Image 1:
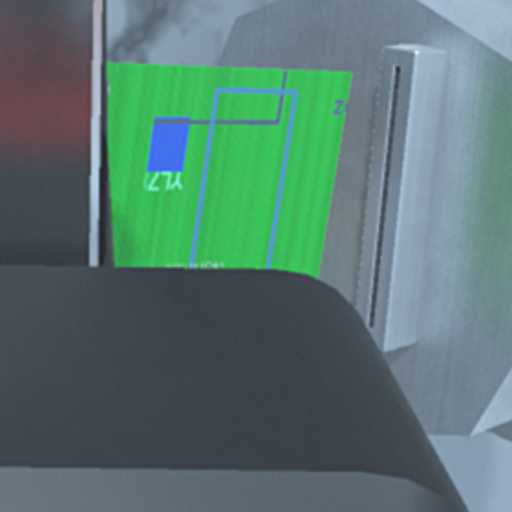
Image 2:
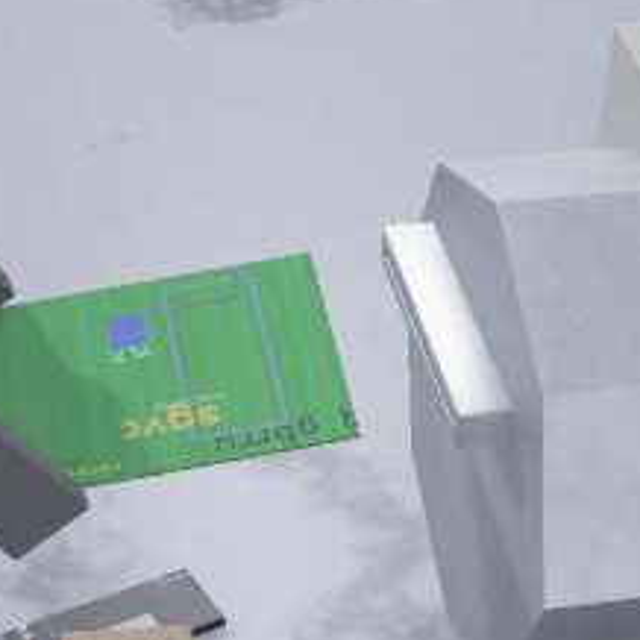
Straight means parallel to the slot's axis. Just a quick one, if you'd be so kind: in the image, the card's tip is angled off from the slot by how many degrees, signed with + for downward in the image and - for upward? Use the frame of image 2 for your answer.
-5°
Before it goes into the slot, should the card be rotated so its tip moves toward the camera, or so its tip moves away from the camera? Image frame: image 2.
It should be rotated so its tip moves away from the camera.
